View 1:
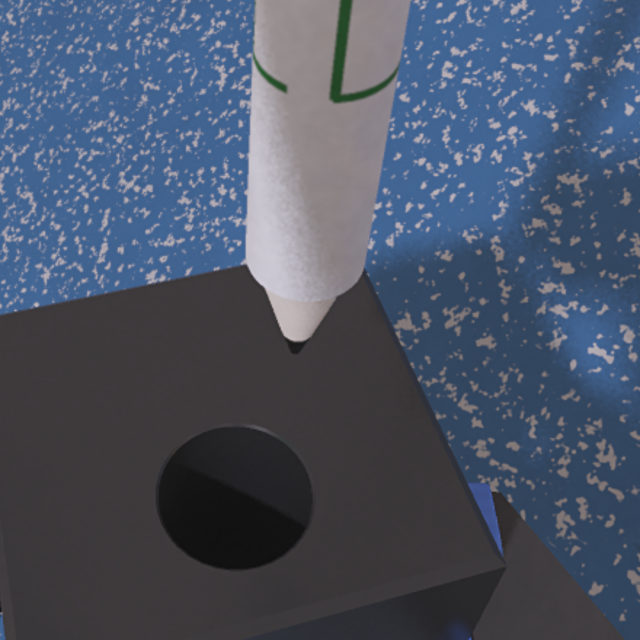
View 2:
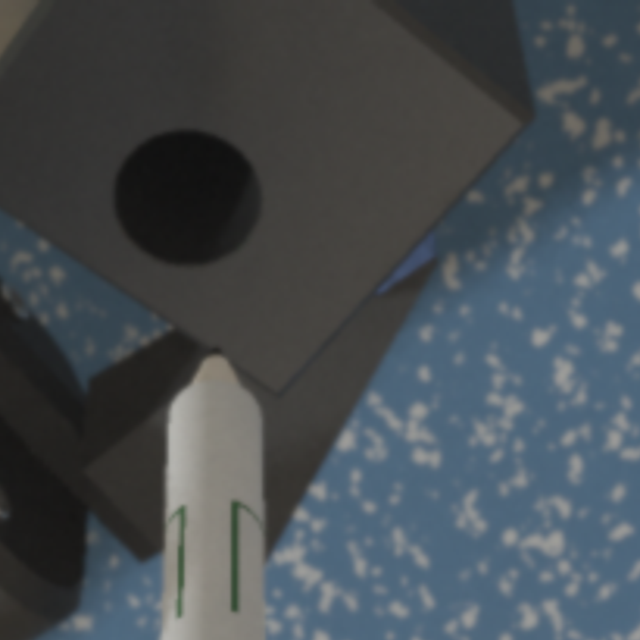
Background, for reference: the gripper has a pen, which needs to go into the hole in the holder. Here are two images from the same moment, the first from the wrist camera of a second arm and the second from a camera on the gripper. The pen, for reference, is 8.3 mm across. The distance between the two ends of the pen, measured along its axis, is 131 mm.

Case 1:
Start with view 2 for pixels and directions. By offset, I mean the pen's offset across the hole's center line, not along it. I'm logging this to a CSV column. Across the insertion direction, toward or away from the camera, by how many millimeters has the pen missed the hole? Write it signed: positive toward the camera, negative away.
-3.0

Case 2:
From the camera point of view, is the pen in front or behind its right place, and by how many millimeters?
Behind, 3.0 mm

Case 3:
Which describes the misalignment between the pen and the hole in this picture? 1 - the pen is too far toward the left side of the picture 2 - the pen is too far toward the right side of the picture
2

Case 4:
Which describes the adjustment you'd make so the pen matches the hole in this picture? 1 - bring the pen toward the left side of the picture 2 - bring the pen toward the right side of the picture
1

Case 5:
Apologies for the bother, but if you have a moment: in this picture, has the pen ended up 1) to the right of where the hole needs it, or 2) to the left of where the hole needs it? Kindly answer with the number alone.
1
